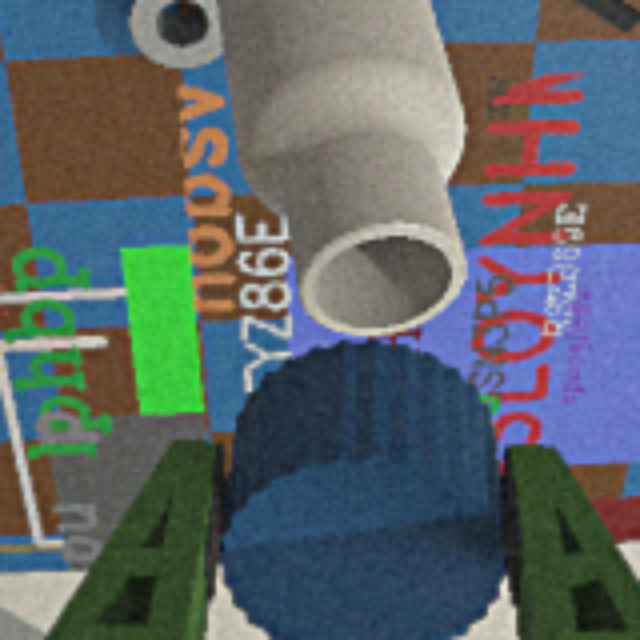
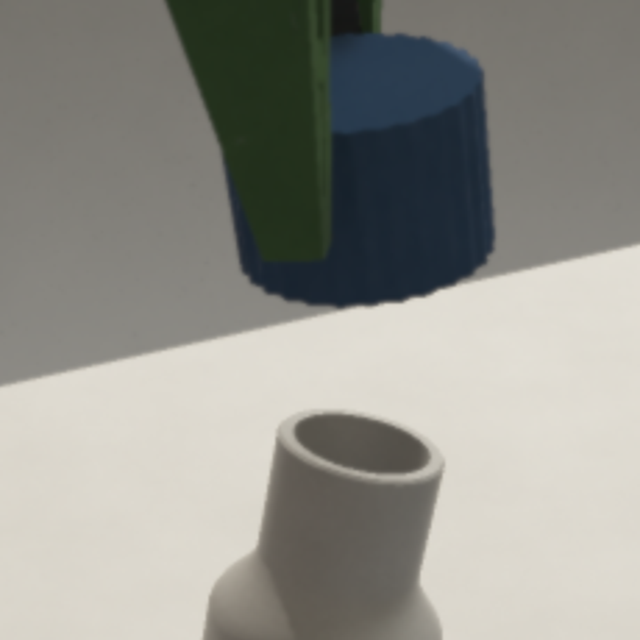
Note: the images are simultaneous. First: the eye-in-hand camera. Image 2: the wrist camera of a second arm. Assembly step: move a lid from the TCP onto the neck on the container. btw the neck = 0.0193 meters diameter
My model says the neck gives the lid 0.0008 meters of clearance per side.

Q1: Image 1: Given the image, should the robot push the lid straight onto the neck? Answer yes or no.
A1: No. Tilt the lid's back end 7 deg right and 17 deg farther from the camera, pivoting on its leading end. Move the lid 5.4 mm right and 4.0 mm farther from the camera. Then guide it straight on.
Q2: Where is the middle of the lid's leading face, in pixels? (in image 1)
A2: [364, 446]
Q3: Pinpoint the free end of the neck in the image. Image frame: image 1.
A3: [383, 284]
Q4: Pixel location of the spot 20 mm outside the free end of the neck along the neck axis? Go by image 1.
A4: [414, 427]
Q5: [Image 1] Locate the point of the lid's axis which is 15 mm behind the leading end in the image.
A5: [363, 549]
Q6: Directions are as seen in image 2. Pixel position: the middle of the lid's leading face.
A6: [367, 249]
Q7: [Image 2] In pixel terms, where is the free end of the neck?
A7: [362, 443]
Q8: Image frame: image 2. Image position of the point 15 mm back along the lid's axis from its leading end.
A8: [350, 106]
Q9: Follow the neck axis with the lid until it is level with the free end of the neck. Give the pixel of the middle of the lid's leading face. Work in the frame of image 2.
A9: [327, 456]
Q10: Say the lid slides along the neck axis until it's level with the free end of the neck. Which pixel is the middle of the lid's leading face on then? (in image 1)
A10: [331, 271]
